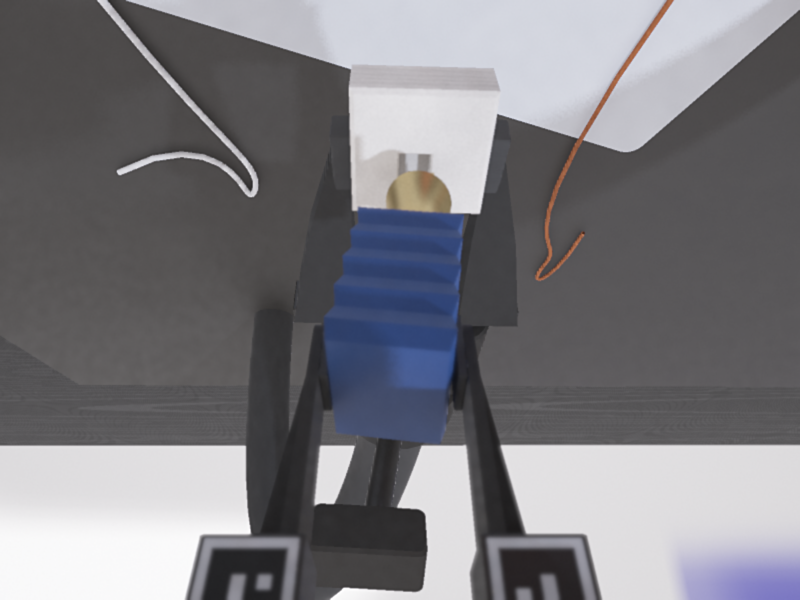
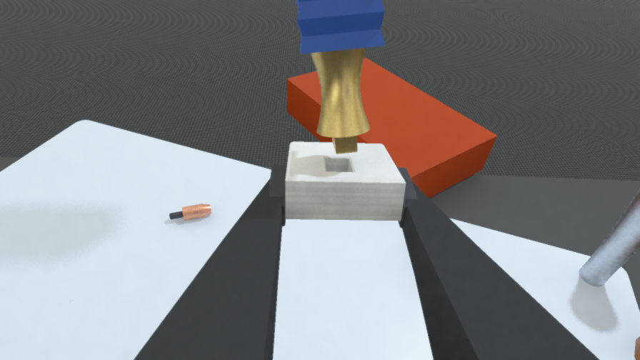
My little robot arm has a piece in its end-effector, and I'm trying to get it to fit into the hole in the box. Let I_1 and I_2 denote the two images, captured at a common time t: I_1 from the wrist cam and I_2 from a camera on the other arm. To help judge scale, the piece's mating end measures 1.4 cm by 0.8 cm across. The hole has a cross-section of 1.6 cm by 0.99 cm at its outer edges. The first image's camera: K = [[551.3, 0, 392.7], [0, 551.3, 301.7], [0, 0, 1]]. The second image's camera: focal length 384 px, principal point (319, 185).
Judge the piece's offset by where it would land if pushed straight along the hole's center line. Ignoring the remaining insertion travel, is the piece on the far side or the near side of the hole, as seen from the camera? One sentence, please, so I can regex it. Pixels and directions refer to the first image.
It is on the far side.
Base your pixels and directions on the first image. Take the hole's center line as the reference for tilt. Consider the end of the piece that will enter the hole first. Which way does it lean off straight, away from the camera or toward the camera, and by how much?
Away from the camera, 2.9°
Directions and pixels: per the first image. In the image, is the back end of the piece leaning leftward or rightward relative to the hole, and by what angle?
Leftward, 6.9°
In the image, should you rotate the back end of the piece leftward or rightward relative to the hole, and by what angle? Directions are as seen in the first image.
Rightward, 6.9°
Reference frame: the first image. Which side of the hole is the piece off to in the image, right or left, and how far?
Right, 1.8 mm
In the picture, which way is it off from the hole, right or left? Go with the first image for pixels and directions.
right
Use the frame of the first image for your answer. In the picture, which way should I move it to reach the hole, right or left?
left
